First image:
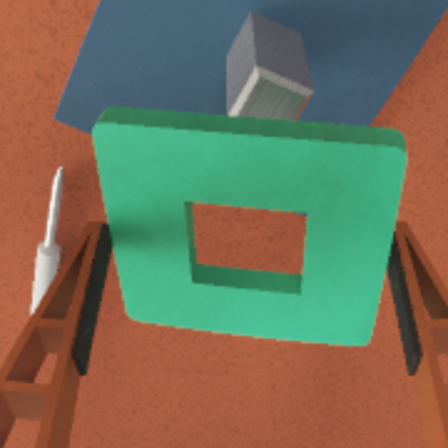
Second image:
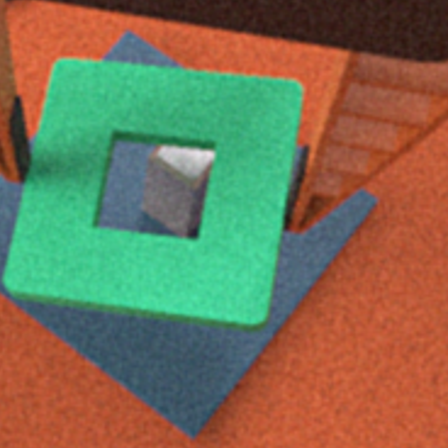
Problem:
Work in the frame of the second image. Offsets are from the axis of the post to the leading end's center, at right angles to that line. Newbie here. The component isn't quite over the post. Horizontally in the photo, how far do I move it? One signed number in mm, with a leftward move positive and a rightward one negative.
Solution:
-5.5 mm
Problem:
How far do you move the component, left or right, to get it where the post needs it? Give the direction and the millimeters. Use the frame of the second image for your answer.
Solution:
5.5 mm right
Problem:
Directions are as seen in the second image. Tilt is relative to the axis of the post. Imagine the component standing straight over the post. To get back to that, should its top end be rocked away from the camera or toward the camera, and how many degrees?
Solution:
Away from the camera, 2 degrees.
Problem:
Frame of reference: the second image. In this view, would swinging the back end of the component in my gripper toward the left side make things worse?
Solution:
Yes
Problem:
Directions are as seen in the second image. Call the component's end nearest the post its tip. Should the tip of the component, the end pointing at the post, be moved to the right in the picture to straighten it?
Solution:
No
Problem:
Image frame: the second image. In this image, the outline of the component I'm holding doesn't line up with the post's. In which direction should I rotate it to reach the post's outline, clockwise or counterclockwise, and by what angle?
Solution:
Clockwise, 27°.
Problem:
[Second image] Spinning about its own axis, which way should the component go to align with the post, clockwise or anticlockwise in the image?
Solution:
It should go clockwise.
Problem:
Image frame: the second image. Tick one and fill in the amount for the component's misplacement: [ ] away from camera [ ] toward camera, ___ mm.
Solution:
Toward camera, 19.8 mm
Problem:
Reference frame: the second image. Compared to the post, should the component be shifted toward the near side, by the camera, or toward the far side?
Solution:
Toward the far side, 19.8 mm.
